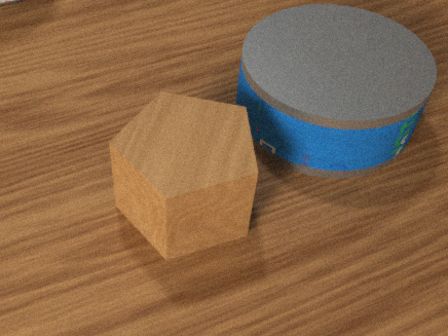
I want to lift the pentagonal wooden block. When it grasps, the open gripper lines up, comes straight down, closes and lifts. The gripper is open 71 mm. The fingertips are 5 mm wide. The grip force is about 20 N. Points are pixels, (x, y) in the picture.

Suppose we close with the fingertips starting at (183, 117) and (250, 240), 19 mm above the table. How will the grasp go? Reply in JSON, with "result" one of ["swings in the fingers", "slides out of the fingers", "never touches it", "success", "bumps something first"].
{"result": "success"}
